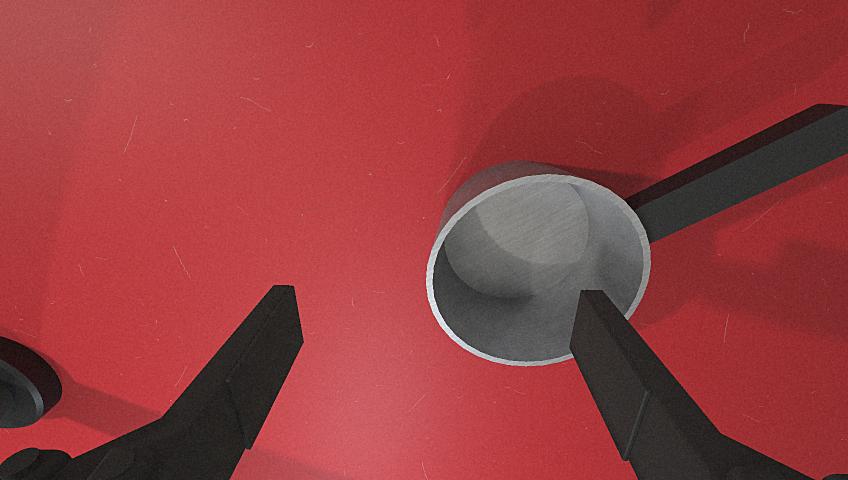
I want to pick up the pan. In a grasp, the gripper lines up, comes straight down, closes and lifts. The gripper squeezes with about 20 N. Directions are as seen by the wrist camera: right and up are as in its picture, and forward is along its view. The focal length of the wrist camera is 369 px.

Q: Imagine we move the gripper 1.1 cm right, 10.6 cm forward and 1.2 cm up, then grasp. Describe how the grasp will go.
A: It's held firmly, and lifts cleanly.

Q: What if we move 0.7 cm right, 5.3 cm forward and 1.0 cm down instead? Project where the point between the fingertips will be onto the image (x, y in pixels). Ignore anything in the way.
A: [446, 315]

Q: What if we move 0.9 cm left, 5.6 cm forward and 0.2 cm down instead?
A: [412, 296]
